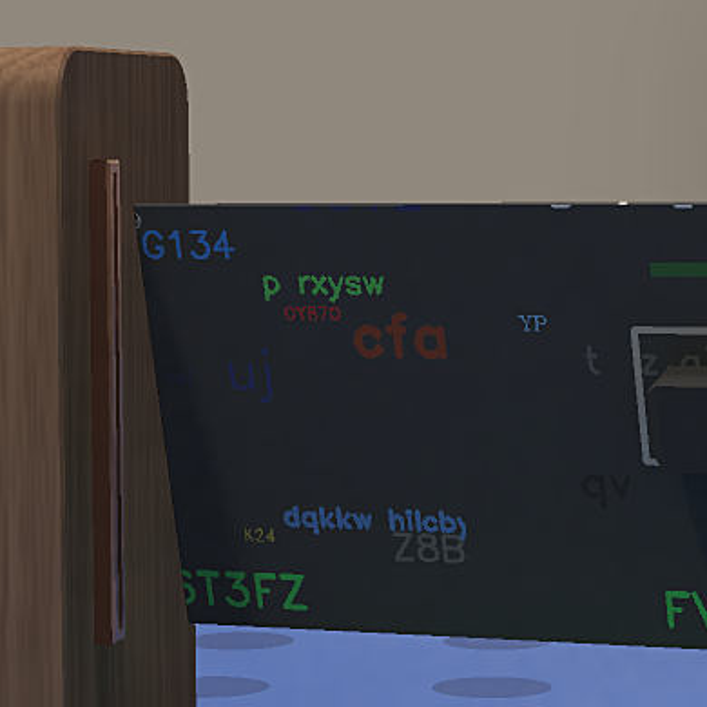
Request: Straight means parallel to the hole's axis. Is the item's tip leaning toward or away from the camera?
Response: It's leaning away from the camera.
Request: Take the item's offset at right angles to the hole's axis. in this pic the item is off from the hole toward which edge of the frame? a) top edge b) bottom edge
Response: b
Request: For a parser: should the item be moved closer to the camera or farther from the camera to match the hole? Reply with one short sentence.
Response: It should be moved closer to the camera.
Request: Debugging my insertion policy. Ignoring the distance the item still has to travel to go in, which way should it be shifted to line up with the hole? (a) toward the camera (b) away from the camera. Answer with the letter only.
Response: a
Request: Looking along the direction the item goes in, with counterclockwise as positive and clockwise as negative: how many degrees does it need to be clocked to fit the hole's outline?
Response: -16°
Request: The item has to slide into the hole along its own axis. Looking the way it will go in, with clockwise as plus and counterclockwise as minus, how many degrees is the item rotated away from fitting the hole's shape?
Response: -16°
